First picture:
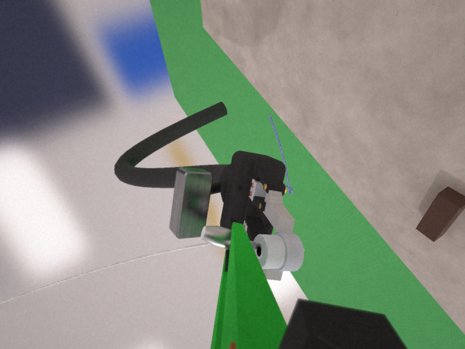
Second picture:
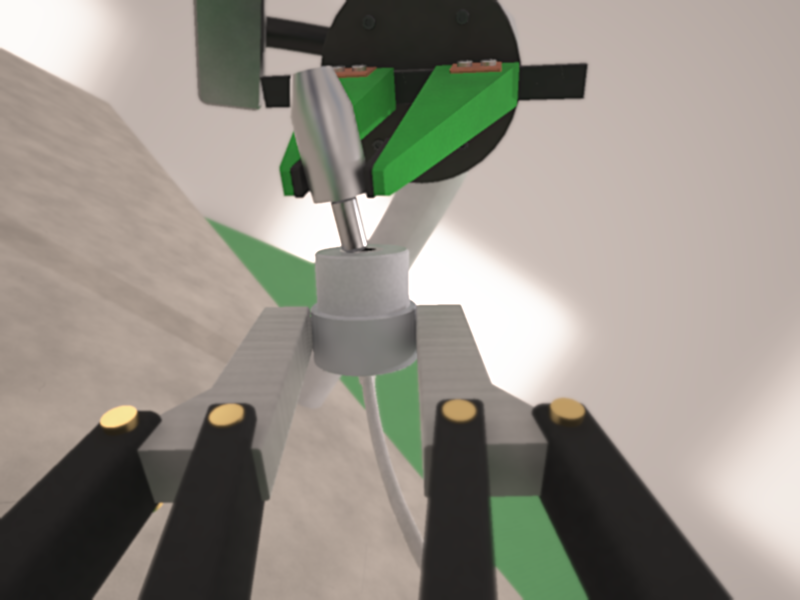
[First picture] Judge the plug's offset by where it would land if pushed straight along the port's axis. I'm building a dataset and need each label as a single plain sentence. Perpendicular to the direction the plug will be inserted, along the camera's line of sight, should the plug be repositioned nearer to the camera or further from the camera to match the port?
It should be repositioned nearer to the camera.
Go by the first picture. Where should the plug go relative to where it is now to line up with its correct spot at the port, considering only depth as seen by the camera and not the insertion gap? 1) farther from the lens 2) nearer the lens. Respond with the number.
2
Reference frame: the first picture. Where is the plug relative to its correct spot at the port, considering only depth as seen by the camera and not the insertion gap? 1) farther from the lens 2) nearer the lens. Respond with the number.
1
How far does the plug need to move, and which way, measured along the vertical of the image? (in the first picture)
3 mm toward the bottom
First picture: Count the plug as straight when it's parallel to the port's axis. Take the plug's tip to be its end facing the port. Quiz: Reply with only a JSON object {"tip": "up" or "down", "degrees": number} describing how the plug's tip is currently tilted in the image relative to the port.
{"tip": "down", "degrees": 12}
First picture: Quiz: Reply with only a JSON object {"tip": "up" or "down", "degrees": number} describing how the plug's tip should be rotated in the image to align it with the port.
{"tip": "up", "degrees": 12}
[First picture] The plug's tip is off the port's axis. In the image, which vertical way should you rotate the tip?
Up
